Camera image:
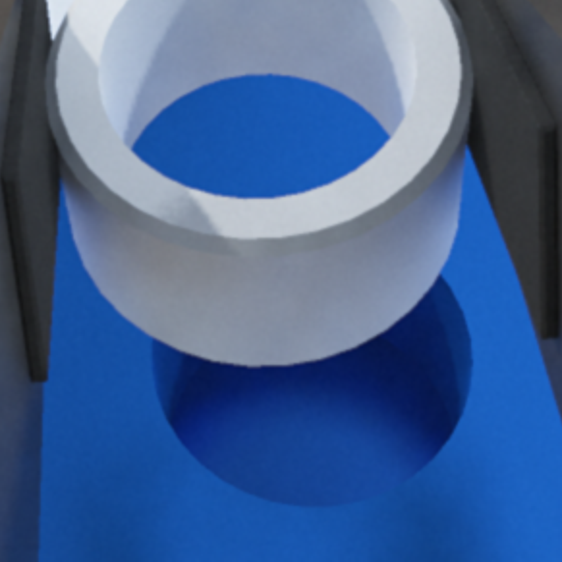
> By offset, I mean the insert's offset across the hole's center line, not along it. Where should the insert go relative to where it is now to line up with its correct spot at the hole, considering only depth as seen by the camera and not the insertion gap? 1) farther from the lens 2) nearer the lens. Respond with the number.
1
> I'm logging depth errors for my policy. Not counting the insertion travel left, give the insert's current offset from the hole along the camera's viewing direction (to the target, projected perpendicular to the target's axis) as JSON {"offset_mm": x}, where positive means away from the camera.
{"offset_mm": -3.4}
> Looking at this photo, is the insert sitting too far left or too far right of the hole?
It's sitting too far left.
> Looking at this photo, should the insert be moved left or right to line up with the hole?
It should be moved right.
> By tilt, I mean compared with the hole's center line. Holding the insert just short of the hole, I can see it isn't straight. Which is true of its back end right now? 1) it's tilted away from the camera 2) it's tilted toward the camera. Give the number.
1
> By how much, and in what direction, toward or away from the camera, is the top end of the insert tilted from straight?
3° away from the camera
